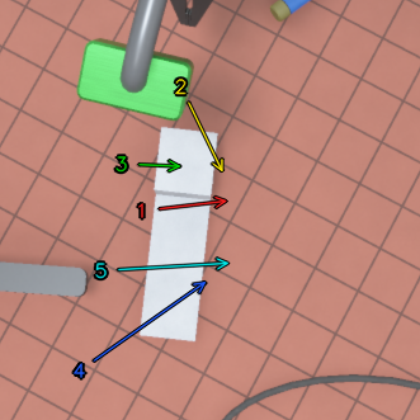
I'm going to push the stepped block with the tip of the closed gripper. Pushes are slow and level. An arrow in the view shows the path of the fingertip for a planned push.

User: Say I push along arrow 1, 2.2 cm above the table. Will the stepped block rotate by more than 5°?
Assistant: No
